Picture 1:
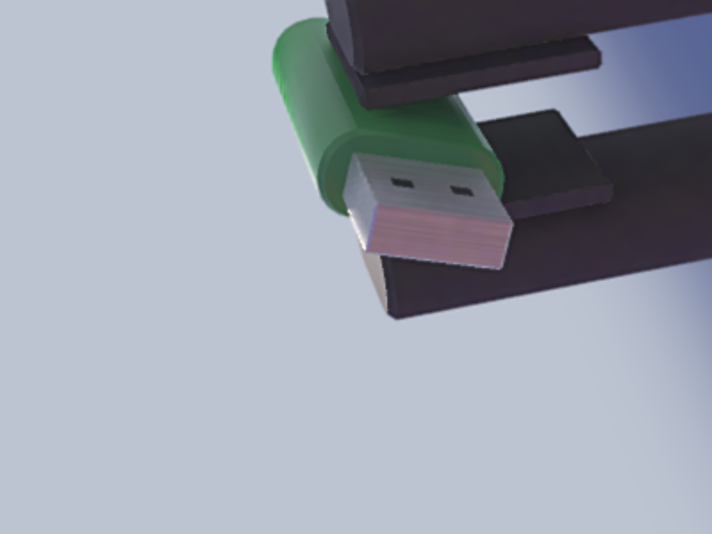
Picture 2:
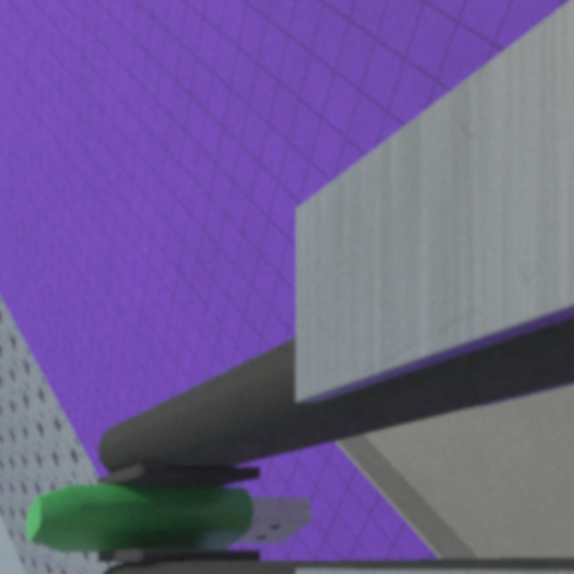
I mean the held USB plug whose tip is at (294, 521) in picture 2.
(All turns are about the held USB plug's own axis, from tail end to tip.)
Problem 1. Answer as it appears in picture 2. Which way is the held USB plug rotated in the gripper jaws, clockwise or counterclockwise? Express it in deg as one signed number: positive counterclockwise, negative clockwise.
+19.2
